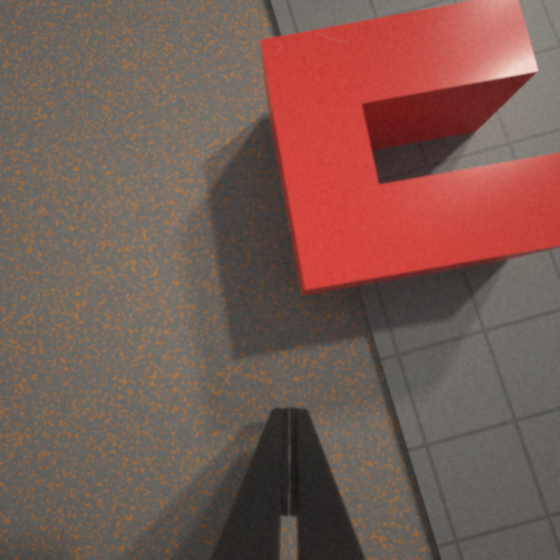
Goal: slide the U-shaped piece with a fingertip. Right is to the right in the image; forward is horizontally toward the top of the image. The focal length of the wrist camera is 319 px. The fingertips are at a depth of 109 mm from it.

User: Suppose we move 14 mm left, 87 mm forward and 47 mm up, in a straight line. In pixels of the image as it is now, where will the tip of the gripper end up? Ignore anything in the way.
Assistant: [224, 80]

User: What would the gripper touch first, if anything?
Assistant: Nothing
